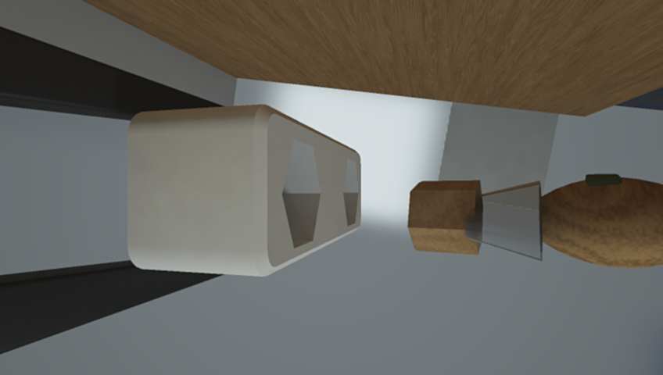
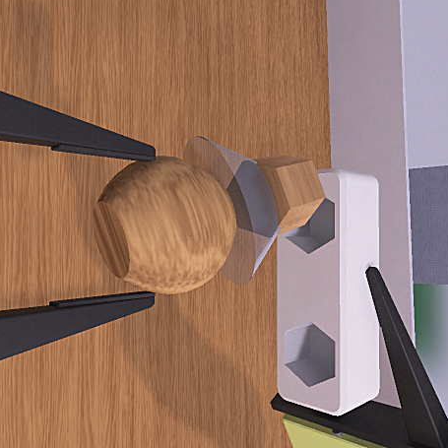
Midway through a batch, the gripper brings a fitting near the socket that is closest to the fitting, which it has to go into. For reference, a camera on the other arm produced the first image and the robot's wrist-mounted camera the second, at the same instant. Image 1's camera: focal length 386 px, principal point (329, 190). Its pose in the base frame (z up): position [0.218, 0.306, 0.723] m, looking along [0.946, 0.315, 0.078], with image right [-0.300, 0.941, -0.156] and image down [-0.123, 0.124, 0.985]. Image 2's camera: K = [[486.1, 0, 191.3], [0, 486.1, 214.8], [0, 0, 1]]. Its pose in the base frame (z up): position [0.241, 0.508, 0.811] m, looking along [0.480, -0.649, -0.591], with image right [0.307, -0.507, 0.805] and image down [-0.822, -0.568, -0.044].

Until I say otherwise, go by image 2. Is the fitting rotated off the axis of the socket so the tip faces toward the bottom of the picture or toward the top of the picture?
up
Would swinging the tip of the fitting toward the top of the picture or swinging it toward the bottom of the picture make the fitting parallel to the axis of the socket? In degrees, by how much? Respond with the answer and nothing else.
12 deg down
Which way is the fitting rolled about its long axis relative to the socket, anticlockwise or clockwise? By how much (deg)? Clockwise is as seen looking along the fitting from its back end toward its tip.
15 deg anticlockwise
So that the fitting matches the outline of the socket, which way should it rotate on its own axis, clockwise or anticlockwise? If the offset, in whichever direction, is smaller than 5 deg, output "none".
clockwise
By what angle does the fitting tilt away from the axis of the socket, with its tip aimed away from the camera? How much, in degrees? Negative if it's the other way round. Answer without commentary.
1
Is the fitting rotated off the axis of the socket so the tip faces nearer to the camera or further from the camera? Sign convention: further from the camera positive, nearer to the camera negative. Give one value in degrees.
1
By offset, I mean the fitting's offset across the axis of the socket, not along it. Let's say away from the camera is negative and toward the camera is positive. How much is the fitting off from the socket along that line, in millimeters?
+7.5 mm
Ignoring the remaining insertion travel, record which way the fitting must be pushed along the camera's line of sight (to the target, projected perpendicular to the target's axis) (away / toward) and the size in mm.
Away, 7.5 mm
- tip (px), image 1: (416, 215)
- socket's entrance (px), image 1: (351, 192)
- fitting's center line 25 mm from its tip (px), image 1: (488, 217)
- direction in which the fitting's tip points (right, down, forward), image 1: [-0.89, 0.00, 0.46]
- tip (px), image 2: (294, 188)
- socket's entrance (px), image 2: (308, 220)
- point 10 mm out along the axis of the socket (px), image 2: (294, 220)
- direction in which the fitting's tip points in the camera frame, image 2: [0.71, -0.19, 0.68]
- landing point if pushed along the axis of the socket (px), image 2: (327, 192)
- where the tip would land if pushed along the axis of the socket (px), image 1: (357, 214)
